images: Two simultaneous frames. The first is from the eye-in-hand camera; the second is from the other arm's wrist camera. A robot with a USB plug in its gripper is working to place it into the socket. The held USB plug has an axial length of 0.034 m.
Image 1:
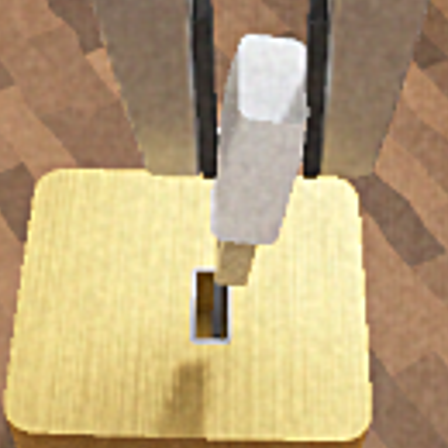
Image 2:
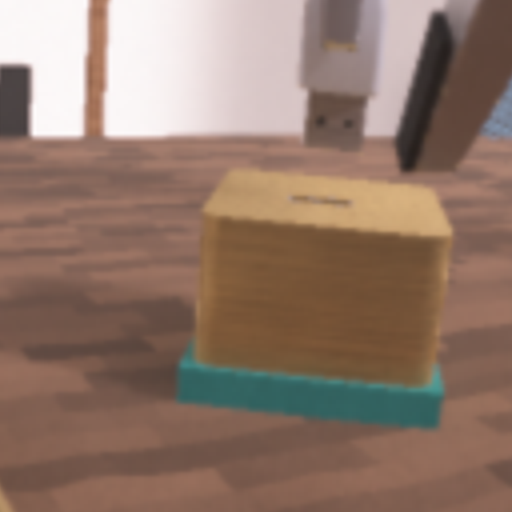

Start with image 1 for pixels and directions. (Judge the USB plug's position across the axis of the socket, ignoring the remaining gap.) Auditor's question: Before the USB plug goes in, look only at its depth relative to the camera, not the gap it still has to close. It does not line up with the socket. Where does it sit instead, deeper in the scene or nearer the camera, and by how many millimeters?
Deeper in the scene, 1.4 mm

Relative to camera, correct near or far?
Near

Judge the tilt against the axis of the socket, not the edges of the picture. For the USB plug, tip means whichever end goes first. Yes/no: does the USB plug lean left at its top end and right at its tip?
no

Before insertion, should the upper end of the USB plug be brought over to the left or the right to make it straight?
left

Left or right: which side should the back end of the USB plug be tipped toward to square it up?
Left

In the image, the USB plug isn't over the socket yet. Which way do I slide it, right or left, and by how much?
Left, 2.6 mm

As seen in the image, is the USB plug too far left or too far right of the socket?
Too far right
